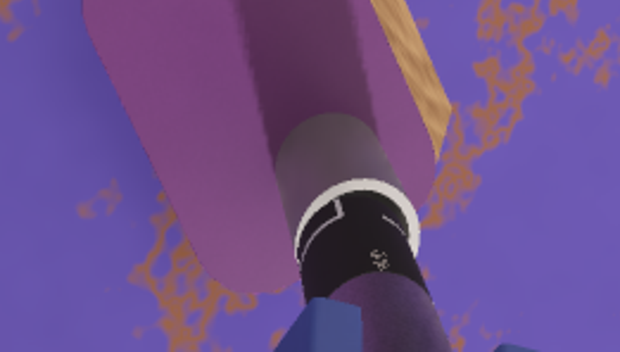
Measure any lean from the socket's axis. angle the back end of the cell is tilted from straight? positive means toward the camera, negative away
+2°
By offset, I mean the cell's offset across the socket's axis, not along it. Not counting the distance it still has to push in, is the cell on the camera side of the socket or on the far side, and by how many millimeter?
On the camera side, 5.5 mm.
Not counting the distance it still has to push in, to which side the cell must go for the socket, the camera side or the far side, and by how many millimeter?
To the far side, 5.5 mm.
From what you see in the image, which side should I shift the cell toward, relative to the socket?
The right
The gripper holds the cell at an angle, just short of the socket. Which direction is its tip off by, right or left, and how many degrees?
Right, 2 degrees
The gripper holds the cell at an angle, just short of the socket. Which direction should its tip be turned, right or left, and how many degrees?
Left, 2 degrees
